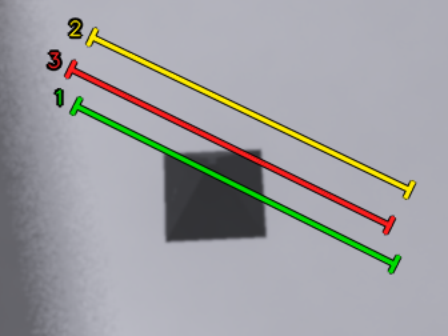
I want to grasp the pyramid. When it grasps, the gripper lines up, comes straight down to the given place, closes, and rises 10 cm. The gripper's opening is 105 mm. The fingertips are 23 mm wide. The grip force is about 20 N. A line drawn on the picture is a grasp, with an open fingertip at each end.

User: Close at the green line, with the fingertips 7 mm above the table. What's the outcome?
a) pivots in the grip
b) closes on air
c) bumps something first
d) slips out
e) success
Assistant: d
